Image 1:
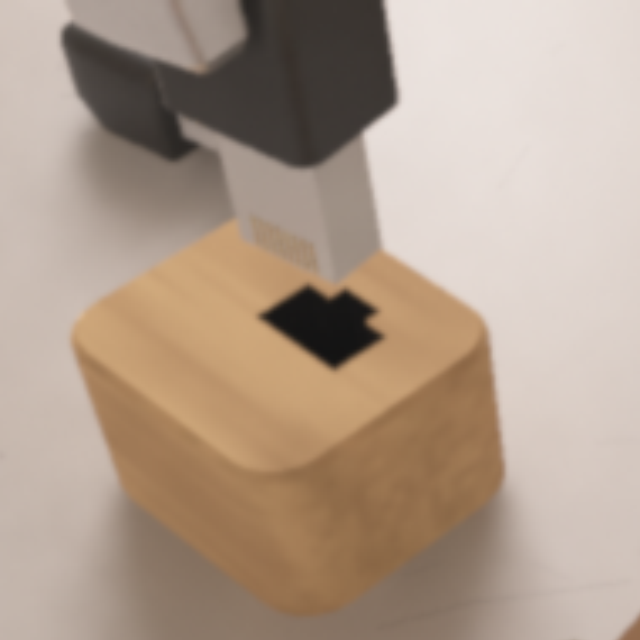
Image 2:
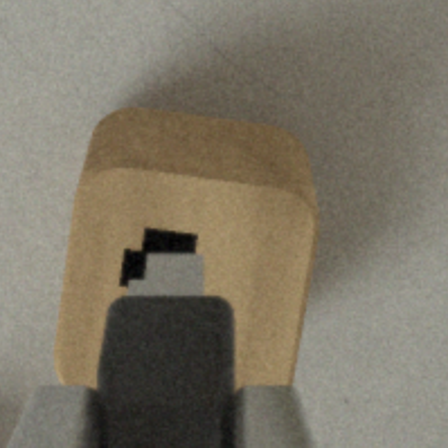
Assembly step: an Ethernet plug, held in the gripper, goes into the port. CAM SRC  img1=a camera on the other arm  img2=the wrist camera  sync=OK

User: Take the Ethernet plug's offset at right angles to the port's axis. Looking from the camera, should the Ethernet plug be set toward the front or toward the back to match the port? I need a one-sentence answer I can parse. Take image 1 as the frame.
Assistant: It should be set toward the back.
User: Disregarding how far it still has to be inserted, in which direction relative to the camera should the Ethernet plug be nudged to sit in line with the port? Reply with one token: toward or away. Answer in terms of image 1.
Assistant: away
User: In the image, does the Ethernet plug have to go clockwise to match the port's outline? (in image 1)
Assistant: Yes.
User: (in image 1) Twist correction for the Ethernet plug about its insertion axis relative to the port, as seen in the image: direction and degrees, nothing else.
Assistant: clockwise 8.4°
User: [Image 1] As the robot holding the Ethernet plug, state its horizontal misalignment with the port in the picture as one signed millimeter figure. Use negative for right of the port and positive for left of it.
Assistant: -1 mm
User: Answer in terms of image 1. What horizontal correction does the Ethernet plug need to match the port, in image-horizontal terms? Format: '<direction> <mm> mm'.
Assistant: left 1 mm
